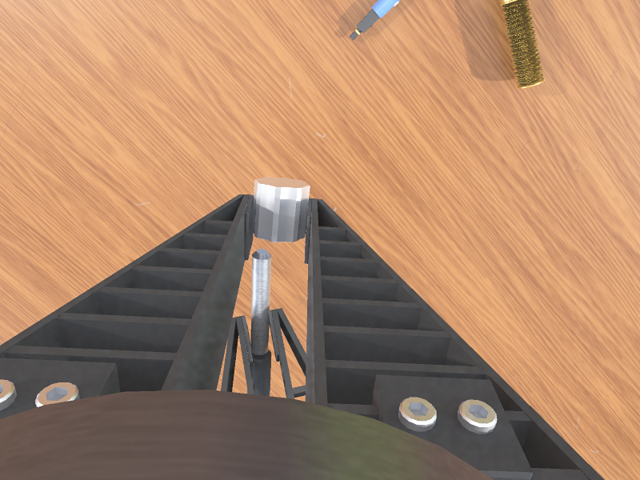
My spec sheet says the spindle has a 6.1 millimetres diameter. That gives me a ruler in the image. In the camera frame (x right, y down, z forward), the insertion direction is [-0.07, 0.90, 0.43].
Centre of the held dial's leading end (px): [278, 234]
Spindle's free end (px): [261, 251]
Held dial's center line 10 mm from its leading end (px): [280, 204]
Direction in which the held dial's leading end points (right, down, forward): [-0.10, 0.95, 0.28]
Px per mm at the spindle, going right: 3.2
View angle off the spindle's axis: 62.5 degrees
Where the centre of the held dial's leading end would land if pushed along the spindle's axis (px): [277, 243]

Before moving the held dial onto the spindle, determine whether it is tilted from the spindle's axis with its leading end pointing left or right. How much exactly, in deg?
Left, 2.4 degrees

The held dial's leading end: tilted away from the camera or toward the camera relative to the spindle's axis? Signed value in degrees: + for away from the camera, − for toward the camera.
-9.1

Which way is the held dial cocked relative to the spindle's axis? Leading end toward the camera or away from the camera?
Toward

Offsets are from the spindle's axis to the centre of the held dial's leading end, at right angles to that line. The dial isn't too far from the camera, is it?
Yes, it is.

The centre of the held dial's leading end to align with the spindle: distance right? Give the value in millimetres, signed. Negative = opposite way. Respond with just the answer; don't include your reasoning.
-5.1

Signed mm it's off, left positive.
-5.1 mm
